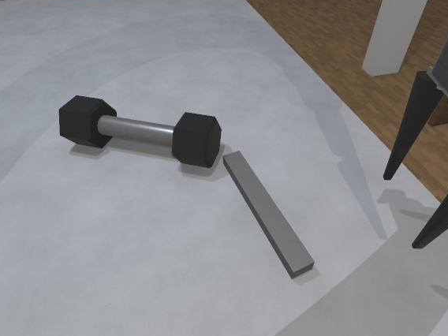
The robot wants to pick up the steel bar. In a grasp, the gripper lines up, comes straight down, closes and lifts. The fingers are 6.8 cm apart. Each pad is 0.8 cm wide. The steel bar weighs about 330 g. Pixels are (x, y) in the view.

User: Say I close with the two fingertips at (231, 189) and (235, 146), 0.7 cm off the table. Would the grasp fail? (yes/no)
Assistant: yes
